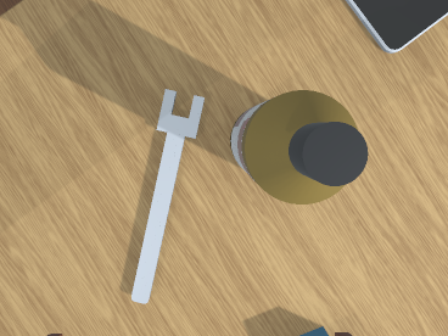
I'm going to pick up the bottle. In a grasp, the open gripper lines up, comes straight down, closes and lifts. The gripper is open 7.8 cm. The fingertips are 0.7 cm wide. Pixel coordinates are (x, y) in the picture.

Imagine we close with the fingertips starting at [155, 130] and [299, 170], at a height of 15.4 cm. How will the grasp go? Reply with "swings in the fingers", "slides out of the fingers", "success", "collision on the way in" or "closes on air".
collision on the way in
